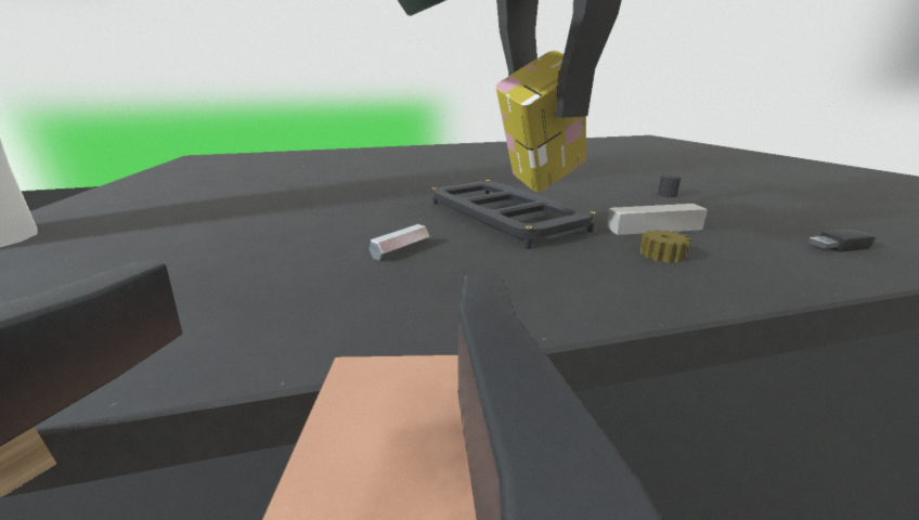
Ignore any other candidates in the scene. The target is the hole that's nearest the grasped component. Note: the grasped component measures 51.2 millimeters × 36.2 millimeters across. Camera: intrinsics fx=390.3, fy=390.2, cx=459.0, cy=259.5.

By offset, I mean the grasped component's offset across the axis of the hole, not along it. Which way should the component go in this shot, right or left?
It should go left.

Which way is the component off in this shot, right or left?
It's off to the right.

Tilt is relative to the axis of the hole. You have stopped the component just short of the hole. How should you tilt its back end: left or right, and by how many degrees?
Right, 8°

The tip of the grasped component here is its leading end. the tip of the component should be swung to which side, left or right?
left

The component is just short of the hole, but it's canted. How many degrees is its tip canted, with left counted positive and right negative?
-8°

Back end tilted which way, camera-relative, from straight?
Toward the camera.

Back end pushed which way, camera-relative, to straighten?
Away from the camera.

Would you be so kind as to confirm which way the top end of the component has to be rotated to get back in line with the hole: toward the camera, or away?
Away

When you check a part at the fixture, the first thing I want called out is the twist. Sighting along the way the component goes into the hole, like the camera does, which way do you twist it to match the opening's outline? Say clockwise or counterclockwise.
counterclockwise

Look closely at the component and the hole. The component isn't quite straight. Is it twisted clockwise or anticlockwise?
clockwise
